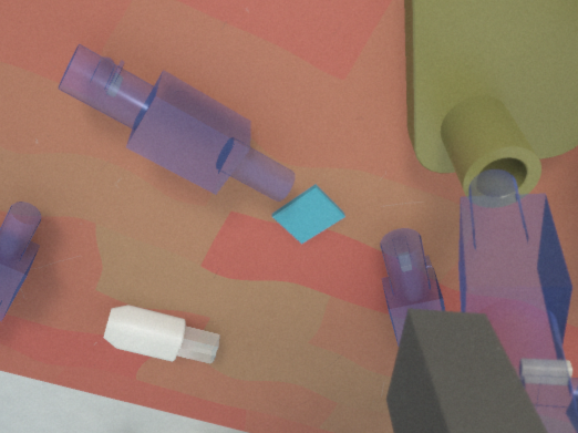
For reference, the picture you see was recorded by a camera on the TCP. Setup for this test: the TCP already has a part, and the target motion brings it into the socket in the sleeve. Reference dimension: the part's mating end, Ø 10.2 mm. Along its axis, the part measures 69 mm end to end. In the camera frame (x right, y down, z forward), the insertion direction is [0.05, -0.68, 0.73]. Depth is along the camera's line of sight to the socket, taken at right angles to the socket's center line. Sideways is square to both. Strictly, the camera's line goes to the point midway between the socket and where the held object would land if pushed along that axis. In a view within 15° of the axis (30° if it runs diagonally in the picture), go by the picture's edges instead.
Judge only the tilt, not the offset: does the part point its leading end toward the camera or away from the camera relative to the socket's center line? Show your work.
If it were straight, the part would be seen about 41° from end-on
It's seen about 31° from end-on
Its back end leans 41 - 31 = 10° toward the camera, so its leading end points away from the camera
=> away
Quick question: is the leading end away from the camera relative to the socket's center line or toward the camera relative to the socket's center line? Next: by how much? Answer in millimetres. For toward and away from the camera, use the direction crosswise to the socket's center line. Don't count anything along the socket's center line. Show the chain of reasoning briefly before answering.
Leading end at (492, 187), socket at (501, 178)
Gap along the axis ≈ 5.4 mm
Pushed straight in, it lands at (485, 174)
Its miss has a component of 10.4 px toward the camera
Scale that way ≈ 3.23 px/mm
Offset = 10.4 / 3.23 = 3.2 mm
=> toward, 3.2 mm
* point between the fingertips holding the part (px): (525, 361)
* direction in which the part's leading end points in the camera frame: [0.27, -0.60, 0.75]
